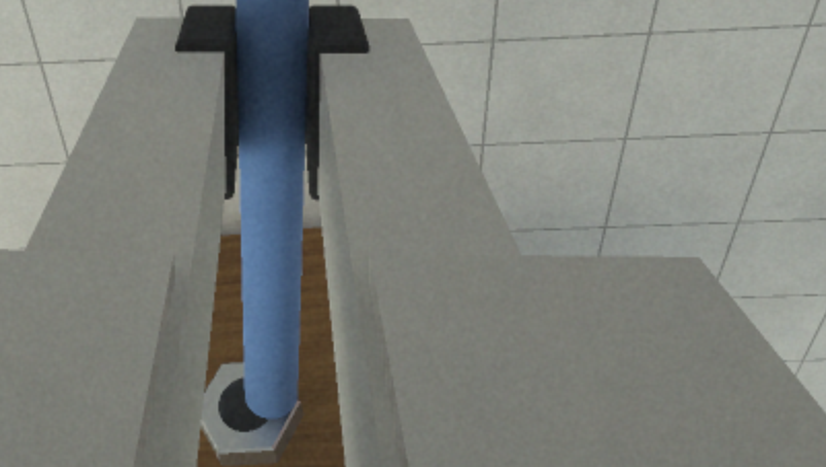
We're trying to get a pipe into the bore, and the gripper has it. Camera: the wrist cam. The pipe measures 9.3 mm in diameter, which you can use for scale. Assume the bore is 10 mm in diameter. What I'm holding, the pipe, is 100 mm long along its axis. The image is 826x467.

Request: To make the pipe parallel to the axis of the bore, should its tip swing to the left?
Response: No

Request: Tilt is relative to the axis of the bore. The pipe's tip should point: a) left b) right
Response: b

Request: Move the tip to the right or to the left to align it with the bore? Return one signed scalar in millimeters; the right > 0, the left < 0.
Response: -5

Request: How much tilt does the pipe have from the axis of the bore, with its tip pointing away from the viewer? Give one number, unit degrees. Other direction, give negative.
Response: -1

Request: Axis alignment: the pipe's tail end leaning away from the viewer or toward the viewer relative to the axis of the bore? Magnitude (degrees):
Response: 1° away
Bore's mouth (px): [246, 403]
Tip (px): [271, 393]
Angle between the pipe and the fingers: 70°

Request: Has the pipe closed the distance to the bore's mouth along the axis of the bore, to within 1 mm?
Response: Yes
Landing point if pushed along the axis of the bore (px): [271, 396]
